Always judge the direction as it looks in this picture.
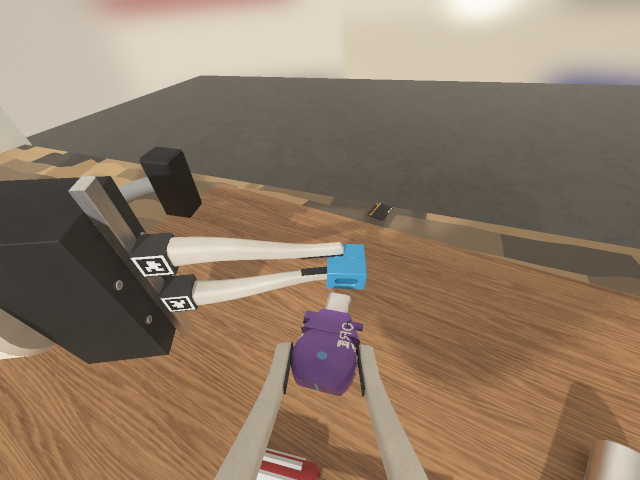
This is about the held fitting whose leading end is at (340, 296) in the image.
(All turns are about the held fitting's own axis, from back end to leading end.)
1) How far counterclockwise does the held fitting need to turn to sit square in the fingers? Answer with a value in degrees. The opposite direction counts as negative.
-7
